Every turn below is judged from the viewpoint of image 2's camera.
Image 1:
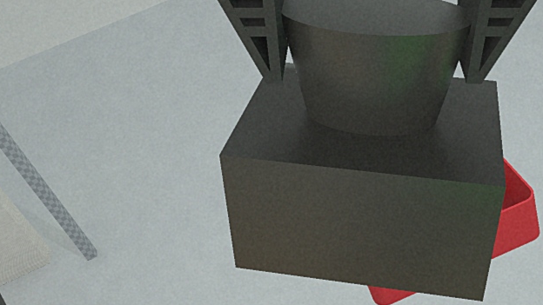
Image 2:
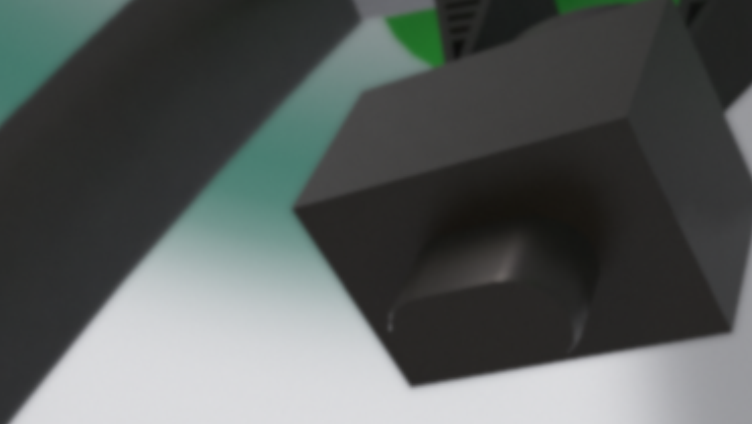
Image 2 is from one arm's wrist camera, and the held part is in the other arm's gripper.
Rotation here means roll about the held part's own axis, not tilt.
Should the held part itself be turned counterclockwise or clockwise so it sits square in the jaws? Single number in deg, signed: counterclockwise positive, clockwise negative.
-9
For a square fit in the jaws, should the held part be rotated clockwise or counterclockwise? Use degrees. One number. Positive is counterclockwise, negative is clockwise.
-9
